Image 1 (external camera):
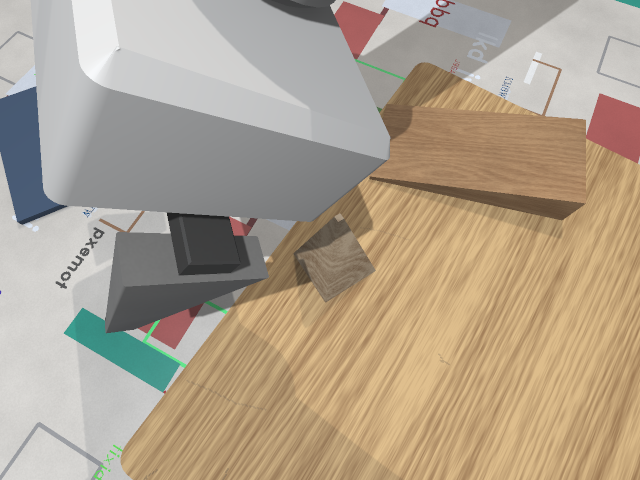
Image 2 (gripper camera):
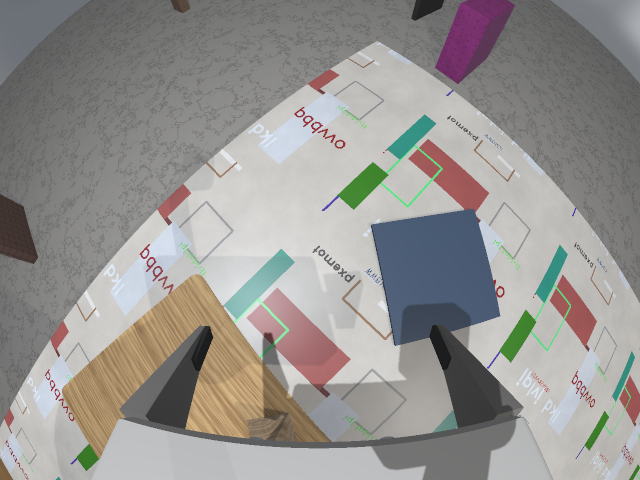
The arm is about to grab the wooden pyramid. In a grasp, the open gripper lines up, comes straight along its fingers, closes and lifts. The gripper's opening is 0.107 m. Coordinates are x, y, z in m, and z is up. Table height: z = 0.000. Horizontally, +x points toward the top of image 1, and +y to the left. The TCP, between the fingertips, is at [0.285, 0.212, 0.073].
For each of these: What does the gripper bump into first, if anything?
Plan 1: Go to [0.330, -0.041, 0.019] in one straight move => Nothing
